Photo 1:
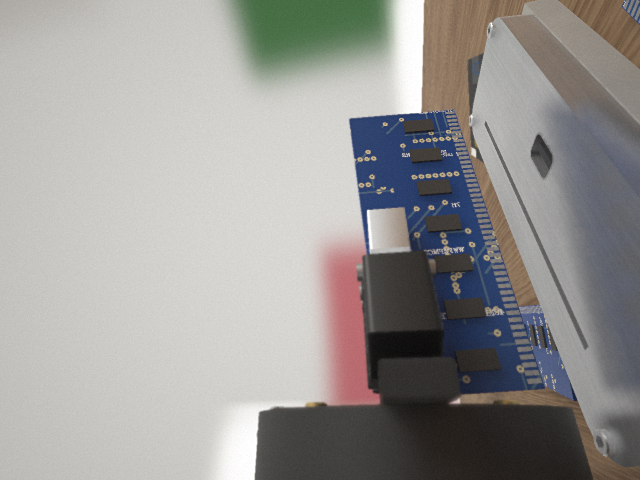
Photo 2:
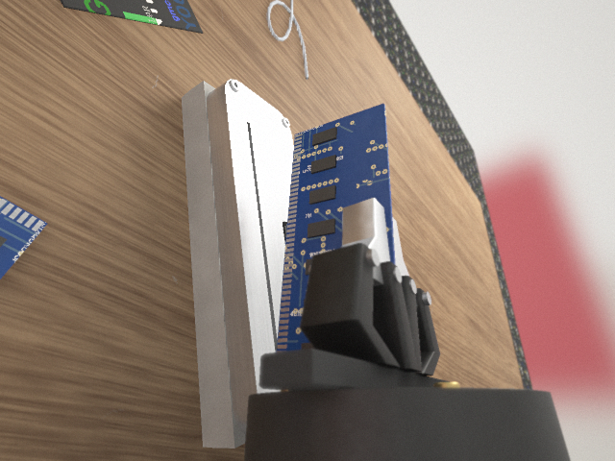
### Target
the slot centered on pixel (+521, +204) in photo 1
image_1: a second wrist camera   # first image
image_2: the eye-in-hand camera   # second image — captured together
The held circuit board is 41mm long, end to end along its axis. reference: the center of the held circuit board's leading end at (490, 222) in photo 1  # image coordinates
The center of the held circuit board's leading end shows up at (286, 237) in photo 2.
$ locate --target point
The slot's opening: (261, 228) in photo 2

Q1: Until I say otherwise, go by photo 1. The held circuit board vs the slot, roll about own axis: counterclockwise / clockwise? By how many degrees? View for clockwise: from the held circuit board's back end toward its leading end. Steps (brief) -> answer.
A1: Across its leading end, its midline runs from (455, 115) to (540, 378)
Matched to the slot, that would run from (448, 139) to (562, 365)
So it's rolled about 14° clockwise
Answer: Clockwise, 14 degrees
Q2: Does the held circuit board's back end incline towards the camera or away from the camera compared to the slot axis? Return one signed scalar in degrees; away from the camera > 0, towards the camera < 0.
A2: -6
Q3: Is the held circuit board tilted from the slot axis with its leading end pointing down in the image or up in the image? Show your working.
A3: Leading end at (490, 222)
30 mm back along its center line: (396, 229)
If it were straight, that would be at (394, 226)
The difference has a component of 3.2 px down in the image
At about 3.06 px/mm, that's 3.2 / 3.06 = 1.0 mm
Its back end leans asin(1.0 / 30) = 2° that way, so its leading end points up in the image
Answer: Up
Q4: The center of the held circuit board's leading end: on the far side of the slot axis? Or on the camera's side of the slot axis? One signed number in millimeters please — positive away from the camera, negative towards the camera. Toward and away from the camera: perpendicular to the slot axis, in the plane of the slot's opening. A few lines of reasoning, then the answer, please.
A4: Photo 1: leading end at (490, 222), slot at (521, 204)
Photo 2: leading end at (286, 237), slot at (261, 228)
Let g be the gap along the axis, d the offset away from photo 1's camera, and s the offset downward in photo 1
s ≈ 5.4 mm
In photo 1 it looks 8.9 mm out along the axis: 0.93 g + 0.37 d - 0.01 s = 8.9
In photo 2 it looks 6.5 mm across the axis (down is positive): -0.92 d + 0.39 s = 6.5
Solving: g = 11.5 mm, d = -4.8 mm
Answer: -4.8
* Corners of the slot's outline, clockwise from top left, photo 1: (486, 122), (584, 338), (581, 342), (485, 127)
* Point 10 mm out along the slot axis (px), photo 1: (489, 205)
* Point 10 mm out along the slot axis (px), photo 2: (281, 221)
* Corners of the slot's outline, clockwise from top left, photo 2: (247, 125), (250, 127), (278, 352), (275, 353)
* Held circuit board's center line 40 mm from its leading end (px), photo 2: (390, 217)
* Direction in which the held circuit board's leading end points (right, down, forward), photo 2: [-0.87, 0.17, 0.46]
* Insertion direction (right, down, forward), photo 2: [-0.83, 0.28, 0.48]
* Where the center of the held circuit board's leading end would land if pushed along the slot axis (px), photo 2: (263, 245)
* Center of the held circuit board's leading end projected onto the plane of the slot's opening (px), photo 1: (528, 220)
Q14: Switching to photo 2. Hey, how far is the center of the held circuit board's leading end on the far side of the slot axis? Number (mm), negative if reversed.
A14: -2.9
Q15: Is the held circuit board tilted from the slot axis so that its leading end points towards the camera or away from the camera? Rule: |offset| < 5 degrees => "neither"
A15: neither
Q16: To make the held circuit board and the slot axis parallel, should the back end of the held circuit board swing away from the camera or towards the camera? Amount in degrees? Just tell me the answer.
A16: Towards, 1 degree
